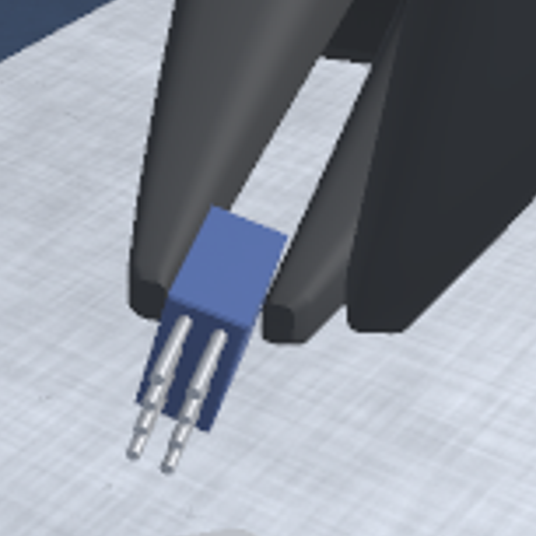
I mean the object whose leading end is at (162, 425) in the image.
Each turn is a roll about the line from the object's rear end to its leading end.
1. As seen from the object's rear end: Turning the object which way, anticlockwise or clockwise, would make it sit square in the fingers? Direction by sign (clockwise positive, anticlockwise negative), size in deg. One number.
15

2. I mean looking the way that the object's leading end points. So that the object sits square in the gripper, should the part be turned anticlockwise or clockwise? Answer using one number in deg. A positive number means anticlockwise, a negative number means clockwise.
-15
